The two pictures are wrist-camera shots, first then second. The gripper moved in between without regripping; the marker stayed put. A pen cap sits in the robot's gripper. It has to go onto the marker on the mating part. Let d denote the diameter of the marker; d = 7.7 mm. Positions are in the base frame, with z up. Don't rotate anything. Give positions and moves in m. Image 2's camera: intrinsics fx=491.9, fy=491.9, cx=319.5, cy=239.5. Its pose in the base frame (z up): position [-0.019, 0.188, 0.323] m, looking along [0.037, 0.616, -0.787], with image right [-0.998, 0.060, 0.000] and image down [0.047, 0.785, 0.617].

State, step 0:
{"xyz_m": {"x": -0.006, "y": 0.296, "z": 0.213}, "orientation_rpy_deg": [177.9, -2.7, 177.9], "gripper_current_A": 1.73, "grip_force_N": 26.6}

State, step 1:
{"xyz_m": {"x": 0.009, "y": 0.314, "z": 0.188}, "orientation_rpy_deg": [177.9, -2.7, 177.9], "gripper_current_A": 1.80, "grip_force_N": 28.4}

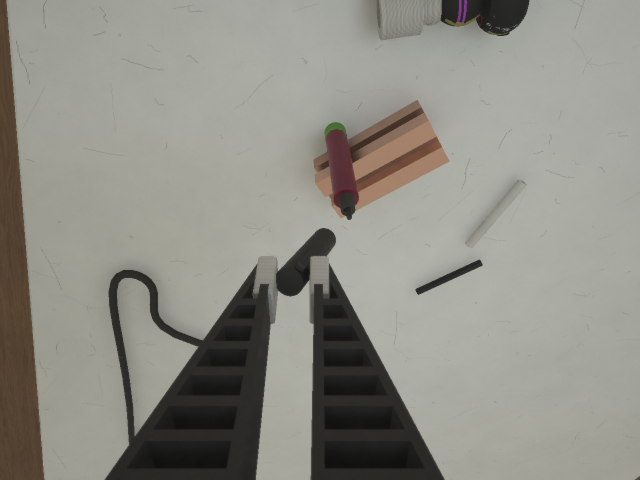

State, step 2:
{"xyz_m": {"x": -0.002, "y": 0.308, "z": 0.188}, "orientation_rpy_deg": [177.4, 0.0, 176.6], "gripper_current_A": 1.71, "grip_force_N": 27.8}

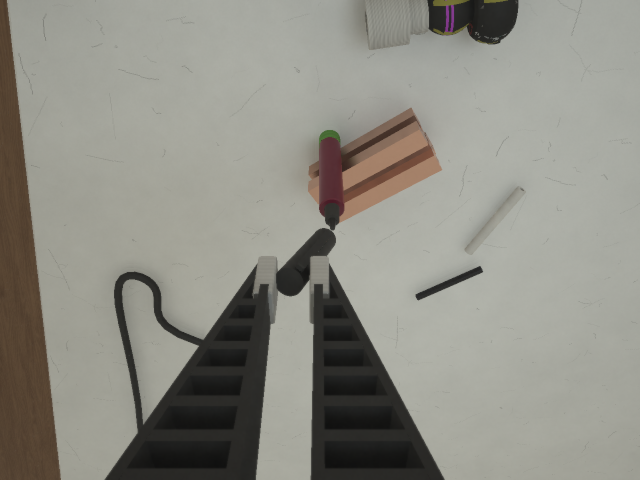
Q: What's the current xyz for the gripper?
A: {"x": -0.002, "y": 0.308, "z": 0.188}

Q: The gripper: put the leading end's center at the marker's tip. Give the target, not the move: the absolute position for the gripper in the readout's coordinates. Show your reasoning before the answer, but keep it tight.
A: Now at {"x": -0.002, "y": 0.308, "z": 0.188}
Move by {"x": -0.004, "y": 0.001, "z": -0.010}
x: -0.002 - 0.004 = -0.006
y: 0.308 + 0.001 = 0.309
z: 0.188 - 0.010 = 0.178
So: {"x": -0.006, "y": 0.309, "z": 0.178}
